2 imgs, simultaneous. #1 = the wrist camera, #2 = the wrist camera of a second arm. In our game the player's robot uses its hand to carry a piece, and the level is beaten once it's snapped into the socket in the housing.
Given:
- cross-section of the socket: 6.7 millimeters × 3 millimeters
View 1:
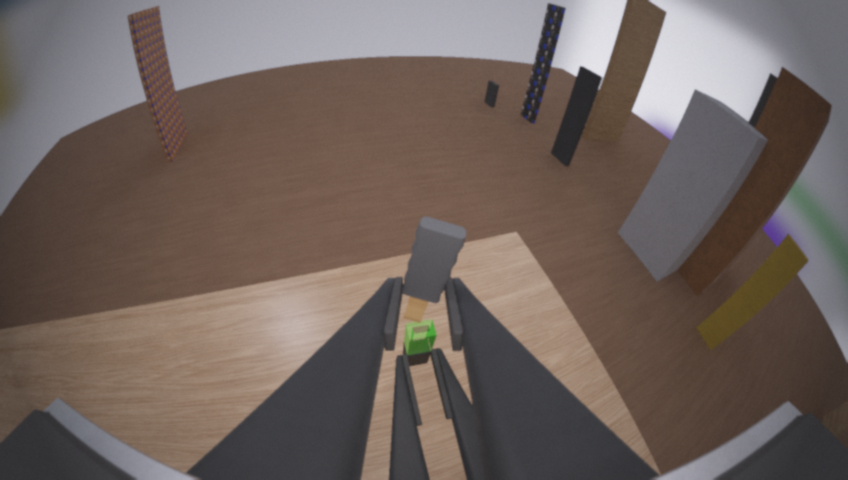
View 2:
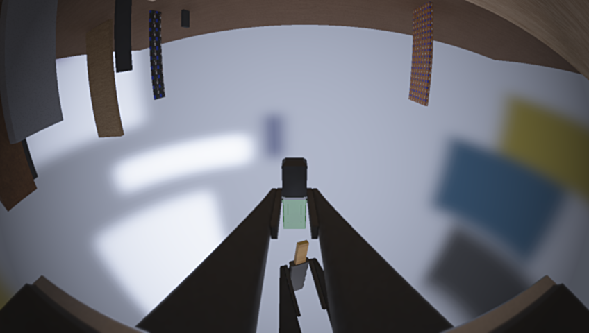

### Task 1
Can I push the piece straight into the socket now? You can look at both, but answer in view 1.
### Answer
Not yet. Tilt the piece's rear end 5 deg left and 2 deg towards the camera, pivoting on its tip. Twist it 26 deg counterclockwise, as seen from its rear end. Move the piece 4 mm right and 2 mm away from the camera. Then guide it straight in.
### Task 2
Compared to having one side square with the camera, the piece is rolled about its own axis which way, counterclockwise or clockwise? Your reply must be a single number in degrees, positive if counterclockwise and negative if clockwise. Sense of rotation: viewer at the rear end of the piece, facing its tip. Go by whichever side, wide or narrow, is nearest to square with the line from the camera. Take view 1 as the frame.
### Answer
3
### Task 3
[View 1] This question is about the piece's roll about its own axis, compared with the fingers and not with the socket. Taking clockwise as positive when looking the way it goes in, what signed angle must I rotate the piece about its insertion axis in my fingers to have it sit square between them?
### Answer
-12°
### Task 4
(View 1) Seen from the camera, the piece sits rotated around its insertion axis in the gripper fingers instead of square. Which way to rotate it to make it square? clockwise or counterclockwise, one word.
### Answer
counterclockwise
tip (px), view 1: x=412, y=317
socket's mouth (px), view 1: x=421, y=329
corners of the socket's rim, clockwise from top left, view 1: x=412, y=327, x=428, y=324, x=430, y=331, x=413, y=333
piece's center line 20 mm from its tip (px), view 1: x=422, y=287
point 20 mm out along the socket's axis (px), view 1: x=426, y=304
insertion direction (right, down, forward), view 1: [-0.10, 0.67, 0.74]
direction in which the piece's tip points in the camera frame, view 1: [-0.20, 0.68, 0.71]
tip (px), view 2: x=303, y=242
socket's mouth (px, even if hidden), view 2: x=294, y=224
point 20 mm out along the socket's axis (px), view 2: x=294, y=250
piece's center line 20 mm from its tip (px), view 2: x=298, y=265
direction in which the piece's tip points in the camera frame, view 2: [0.10, -0.91, -0.41]
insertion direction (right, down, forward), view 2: [0.00, -0.91, -0.41]
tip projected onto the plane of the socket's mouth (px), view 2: x=303, y=225
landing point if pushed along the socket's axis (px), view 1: x=410, y=332
